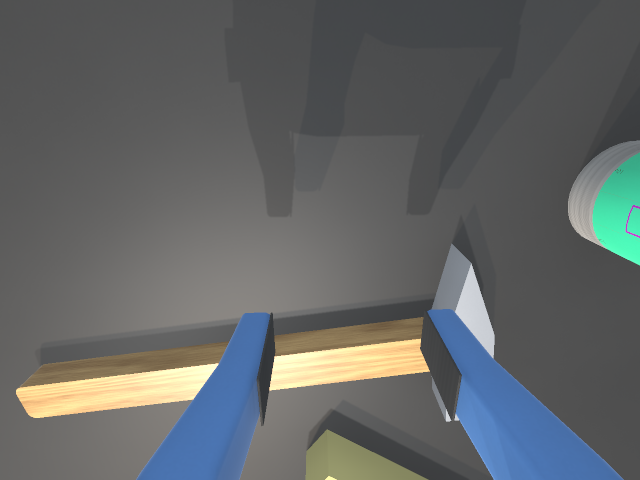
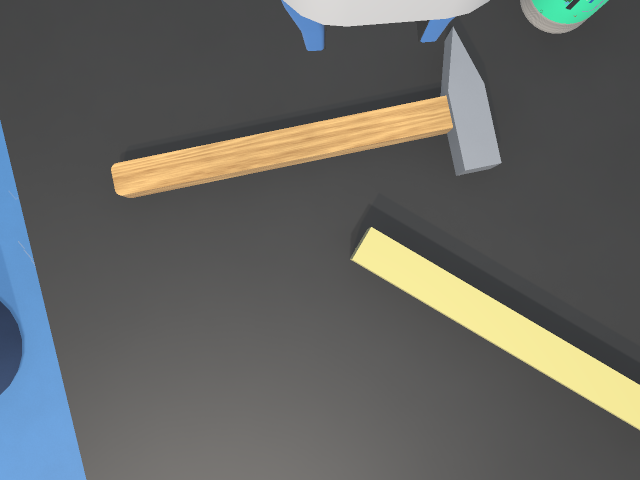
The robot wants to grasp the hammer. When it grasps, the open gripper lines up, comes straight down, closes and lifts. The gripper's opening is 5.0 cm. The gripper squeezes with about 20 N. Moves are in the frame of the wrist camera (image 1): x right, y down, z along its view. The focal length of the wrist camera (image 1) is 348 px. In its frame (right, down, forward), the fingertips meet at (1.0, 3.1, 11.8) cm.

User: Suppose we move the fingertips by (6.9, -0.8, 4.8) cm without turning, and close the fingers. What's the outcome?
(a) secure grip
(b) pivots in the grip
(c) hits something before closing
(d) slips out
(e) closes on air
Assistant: a
